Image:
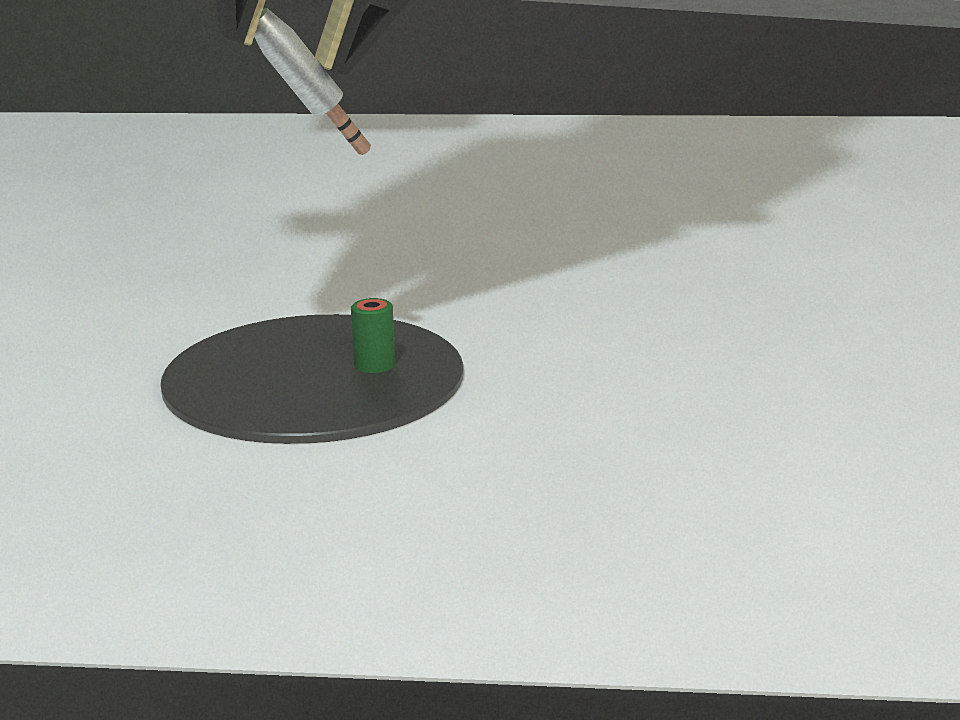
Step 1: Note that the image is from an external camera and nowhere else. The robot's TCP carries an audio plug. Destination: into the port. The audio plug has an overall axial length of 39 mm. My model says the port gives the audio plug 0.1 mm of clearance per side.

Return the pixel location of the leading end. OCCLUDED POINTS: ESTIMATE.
(365, 150)
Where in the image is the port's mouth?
(371, 304)
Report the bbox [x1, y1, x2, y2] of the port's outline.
[363, 301, 379, 307]
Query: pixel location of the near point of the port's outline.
(371, 307)
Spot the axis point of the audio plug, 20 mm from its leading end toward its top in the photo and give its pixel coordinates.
(311, 83)
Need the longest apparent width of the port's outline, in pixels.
16
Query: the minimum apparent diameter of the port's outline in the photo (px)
6
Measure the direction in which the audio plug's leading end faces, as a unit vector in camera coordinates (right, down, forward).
[0.56, 0.67, 0.48]
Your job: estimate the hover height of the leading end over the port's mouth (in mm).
36.6
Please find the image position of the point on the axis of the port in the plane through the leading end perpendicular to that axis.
(363, 151)
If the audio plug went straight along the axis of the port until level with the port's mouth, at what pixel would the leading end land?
(373, 304)
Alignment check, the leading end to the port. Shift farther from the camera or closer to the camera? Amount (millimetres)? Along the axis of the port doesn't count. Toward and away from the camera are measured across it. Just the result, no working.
0.1 mm closer
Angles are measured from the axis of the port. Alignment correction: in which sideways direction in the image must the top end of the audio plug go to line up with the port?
Right
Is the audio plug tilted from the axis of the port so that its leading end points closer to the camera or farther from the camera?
Farther
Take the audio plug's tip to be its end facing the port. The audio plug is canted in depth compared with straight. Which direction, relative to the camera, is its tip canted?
Away from the camera
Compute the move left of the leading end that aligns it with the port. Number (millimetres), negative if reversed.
0.5
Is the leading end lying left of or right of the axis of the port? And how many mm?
0.5 mm right
